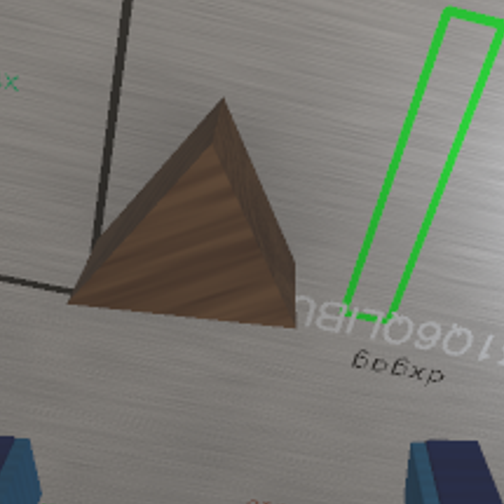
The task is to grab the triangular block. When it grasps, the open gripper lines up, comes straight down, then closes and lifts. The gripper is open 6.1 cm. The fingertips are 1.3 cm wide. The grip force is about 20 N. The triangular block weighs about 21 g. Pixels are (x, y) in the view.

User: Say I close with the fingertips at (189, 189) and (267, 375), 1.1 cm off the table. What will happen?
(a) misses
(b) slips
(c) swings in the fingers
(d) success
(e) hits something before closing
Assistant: e
